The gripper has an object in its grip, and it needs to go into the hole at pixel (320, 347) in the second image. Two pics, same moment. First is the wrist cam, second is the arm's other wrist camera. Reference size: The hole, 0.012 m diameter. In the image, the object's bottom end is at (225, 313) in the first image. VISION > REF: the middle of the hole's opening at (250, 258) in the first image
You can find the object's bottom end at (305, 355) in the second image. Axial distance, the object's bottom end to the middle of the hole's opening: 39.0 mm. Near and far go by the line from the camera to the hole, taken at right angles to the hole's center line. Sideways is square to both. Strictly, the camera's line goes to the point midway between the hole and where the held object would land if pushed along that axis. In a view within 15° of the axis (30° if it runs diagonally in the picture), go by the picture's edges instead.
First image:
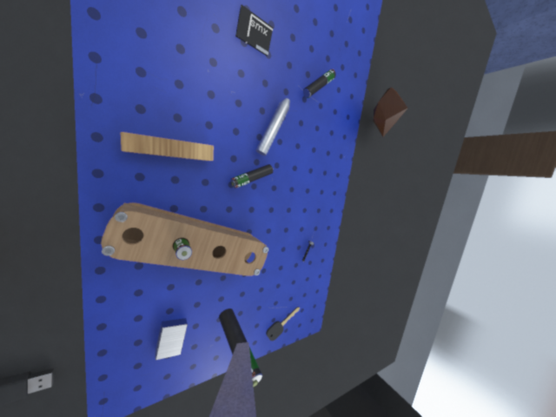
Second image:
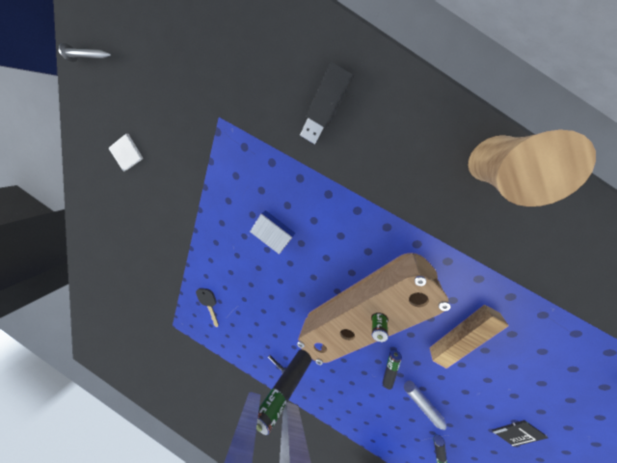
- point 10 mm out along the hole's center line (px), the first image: (255, 262)
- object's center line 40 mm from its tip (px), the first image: (250, 374)
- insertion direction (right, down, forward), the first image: [-0.52, -0.21, 0.83]
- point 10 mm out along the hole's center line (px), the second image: (317, 358)
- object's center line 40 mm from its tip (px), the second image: (265, 417)
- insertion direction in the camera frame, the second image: [0.29, -0.40, 0.87]
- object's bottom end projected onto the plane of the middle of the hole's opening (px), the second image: (318, 312)
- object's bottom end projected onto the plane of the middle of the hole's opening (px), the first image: (211, 284)

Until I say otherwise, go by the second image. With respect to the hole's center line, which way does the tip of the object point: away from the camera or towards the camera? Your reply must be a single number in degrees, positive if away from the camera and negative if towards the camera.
1

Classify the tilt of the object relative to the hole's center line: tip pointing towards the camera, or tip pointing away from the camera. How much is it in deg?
away, 1°

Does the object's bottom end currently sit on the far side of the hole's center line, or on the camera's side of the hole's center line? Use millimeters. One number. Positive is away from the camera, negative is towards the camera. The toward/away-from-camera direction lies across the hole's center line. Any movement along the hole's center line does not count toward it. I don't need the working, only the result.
-39

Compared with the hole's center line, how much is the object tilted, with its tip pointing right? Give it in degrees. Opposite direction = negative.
14
